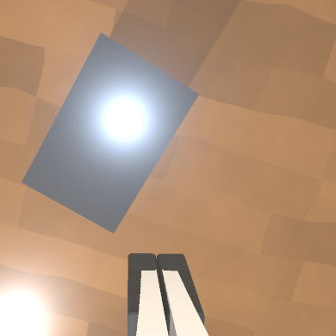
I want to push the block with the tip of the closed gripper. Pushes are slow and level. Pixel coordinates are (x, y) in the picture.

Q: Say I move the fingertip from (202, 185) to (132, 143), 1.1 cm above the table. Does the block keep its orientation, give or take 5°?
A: Yes

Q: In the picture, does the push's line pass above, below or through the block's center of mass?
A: Through it

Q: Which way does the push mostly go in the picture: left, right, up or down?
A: left
